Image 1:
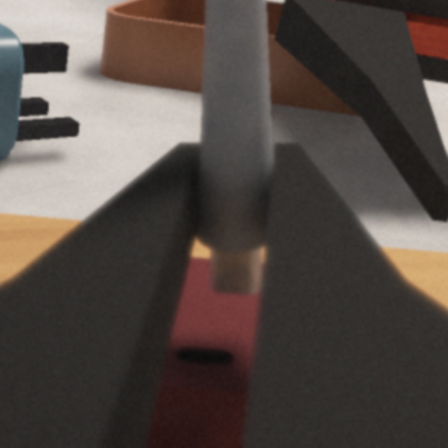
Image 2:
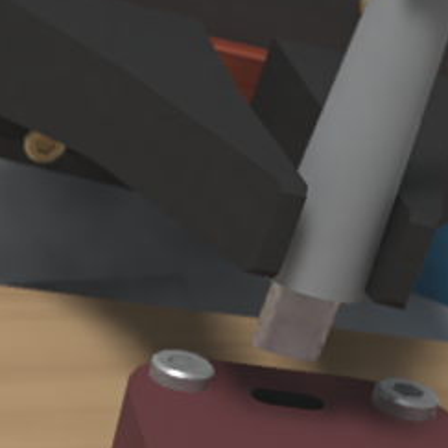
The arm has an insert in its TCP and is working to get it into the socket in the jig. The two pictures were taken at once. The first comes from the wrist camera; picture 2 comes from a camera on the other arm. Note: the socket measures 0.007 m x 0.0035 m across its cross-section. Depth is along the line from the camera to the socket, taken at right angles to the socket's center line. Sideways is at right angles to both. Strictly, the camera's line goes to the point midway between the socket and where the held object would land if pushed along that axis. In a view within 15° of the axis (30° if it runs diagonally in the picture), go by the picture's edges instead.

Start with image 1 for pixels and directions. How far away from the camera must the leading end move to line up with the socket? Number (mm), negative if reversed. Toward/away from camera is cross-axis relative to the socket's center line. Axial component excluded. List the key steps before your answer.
Image 1: leading end at (236,288), socket at (204,355)
Image 2: leading end at (283,351), socket at (287,399)
Let g be the gap along the axis, d the offset away from image 1's camera, and s the offset to the right in image 1
s ≈ 2.8 mm
In image 1 it looks 7.6 mm out along the axis: 0.89 g + 0.46 d - 0.01 s = 7.6
In image 2 it looks 4.1 mm out along the axis: 0.92 g - 0.38 d - 0.12 s = 4.1
Solving: g = 6.5 mm, d = 4.0 mm
Final answer: -4.0
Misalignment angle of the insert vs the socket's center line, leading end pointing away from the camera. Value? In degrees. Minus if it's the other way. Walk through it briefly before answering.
If it were straight, the insert would be seen about 66° from end-on
It's seen about 61° from end-on
Its rear end leans 66 - 61 = 5° toward the camera, so its leading end points away from the camera
Final answer: +5
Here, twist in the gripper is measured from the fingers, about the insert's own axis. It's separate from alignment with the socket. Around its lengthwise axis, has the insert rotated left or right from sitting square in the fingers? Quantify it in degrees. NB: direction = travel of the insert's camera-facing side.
Left, 5 deg
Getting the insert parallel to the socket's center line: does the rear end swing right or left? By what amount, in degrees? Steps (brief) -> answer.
Leading end at (236,288)
30 mm back along its center line: (235,46)
If it were straight, that would be at (263,42)
The difference has a component of 26.7 px left
At about 8.53 px/mm, that's 26.7 / 8.53 = 3.1 mm
Its rear end leans asin(3.1 / 30) = 6° that way, so its leading end points right
Final answer: Right, 6 deg
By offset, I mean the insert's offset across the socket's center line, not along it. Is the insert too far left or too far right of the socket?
right
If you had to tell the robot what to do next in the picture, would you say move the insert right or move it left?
I'd say move it left.
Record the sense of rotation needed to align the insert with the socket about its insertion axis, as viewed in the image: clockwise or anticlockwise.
anticlockwise
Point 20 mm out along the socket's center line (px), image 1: (222,187)
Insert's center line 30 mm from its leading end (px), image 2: (401,35)
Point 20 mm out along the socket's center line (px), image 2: (343,205)
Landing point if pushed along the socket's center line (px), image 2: (265,414)
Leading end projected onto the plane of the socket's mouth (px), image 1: (230,341)
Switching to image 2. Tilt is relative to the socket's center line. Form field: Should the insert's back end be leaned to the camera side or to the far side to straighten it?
The back end should be leaned 7° to the camera side.
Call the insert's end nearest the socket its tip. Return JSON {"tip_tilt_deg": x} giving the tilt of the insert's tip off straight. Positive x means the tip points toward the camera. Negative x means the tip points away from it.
{"tip_tilt_deg": 7}
